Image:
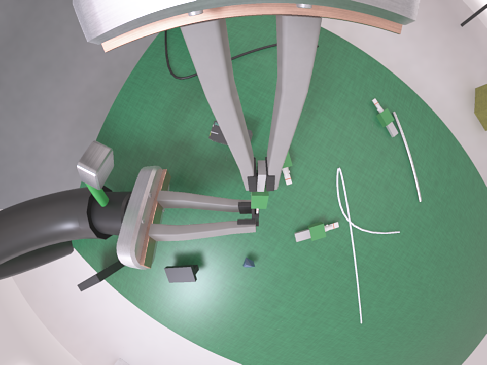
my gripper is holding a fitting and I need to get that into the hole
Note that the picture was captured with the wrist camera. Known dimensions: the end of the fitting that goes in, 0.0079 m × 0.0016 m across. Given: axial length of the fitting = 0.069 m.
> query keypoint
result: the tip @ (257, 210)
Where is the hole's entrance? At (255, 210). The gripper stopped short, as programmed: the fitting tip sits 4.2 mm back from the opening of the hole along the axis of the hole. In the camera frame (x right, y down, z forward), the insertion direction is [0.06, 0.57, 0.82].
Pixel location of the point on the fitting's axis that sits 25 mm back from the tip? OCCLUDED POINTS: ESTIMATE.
(258, 197)

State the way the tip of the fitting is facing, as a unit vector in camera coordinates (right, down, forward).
[0.01, 0.56, 0.83]

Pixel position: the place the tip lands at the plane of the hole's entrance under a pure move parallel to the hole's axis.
(257, 211)

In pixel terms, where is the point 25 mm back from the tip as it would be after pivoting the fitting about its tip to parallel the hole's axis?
(257, 197)

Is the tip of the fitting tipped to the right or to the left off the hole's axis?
left

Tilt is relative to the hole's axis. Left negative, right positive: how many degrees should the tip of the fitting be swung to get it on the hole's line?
3°

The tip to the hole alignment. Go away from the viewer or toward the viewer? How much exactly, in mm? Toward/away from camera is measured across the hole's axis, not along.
1.5 mm away

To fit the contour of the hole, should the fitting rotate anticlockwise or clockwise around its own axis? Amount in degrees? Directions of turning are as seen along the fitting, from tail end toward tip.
Unclear from this view: probably between 25 degrees clockwise and 10 degrees anticlockwise. A closer look or another angle would help.

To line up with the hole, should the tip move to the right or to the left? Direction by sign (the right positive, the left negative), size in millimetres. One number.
-1.9

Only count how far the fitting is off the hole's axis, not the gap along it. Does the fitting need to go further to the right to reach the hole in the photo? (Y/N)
N

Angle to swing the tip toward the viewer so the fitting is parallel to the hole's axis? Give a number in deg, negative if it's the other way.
0

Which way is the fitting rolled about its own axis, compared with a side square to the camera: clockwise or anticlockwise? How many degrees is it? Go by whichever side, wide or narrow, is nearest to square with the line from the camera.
Can't tell exactly from this view: somewhere between 13 degrees clockwise and 22 degrees anticlockwise. I'd look again from closer, or from another side.

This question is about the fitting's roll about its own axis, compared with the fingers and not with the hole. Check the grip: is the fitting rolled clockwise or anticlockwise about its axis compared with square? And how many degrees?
Hard to tell from this view: probably between 22 degrees clockwise and 12 degrees anticlockwise. A closer look or another angle would help.
